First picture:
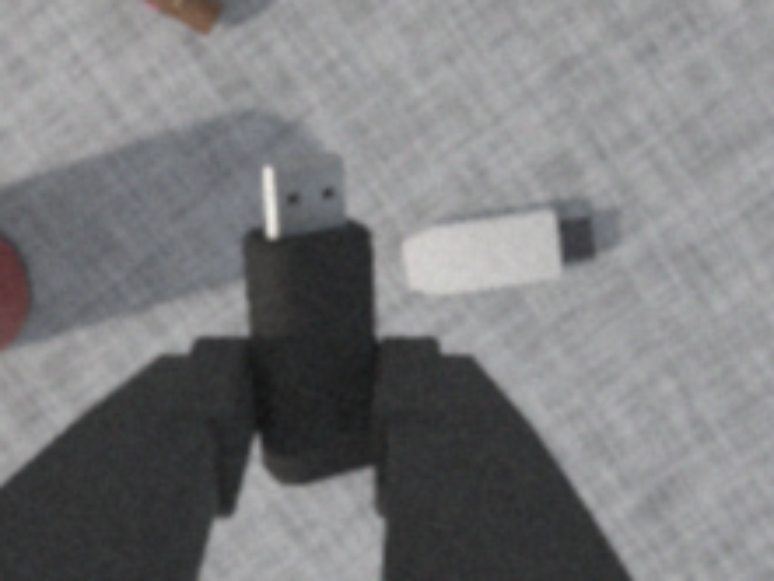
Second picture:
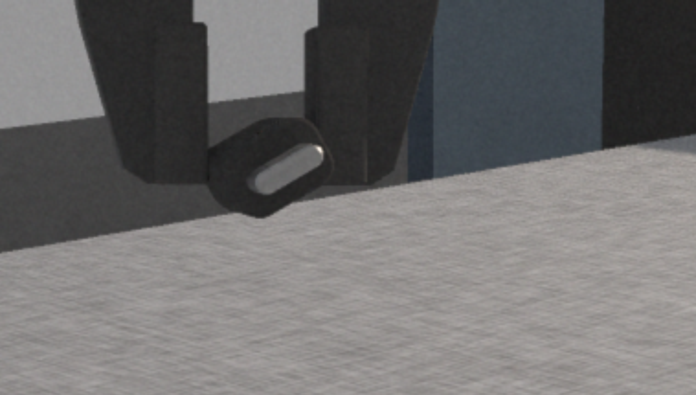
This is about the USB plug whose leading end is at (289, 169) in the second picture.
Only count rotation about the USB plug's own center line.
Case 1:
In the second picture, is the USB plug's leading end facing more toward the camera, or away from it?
Toward

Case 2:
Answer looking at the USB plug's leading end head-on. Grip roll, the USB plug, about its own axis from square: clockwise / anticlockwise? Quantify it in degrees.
Anticlockwise, 30°
